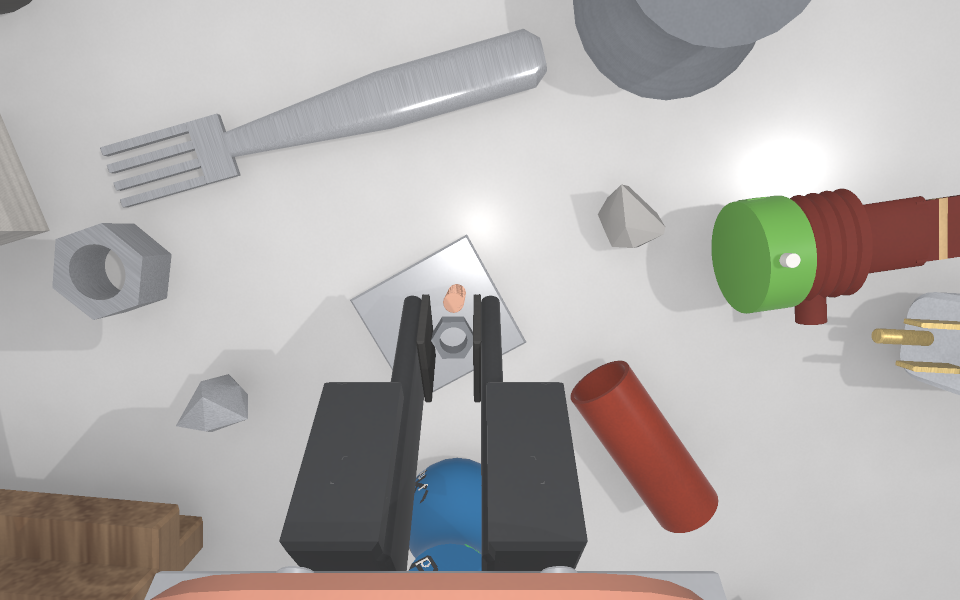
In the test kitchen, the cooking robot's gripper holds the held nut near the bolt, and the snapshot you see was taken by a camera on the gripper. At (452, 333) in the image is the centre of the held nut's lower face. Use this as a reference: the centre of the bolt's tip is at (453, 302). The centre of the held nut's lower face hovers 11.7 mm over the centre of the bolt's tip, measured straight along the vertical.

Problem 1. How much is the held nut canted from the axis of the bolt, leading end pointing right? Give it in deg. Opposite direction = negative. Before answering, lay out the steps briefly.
Leading end at (452, 333)
10 mm back along its center line: (454, 347)
If it were straight, that would be at (450, 343)
The difference has a component of 3.6 px right
At about 4.2 px/mm, that's 3.6 / 4.2 = 0.9 mm
Its tail end leans asin(0.9 / 10) = 5° that way, so its leading end points left
So: -5
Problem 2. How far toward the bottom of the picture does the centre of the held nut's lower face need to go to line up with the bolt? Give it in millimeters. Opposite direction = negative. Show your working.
Leading end at (452, 333), bolt at (453, 302)
Gap along the axis ≈ 11.7 mm
Pushed straight on, it lands at (455, 324)
Its miss has a component of 21.6 px toward the bottom of the picture
Scale that way ≈ 3.48 px/mm
Offset = 21.6 / 3.48 = 6.2 mm
So: -6.2
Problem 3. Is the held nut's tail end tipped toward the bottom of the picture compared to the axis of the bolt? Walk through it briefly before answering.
Leading end at (452, 333)
10 mm back along its center line: (454, 347)
If it were straight, that would be at (450, 343)
The difference has a component of 4.6 px toward the bottom of the picture
At about 4.08 px/mm, that's 4.6 / 4.08 = 1.1 mm
Its tail end leans asin(1.1 / 10) = 6° that way, so its leading end points toward the top of the picture
So: Yes
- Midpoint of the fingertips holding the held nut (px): (453, 326)
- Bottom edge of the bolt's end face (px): (453, 313)
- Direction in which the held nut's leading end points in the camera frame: [-0.09, -0.26, 0.96]
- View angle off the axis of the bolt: 10°
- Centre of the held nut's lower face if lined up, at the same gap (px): (450, 310)
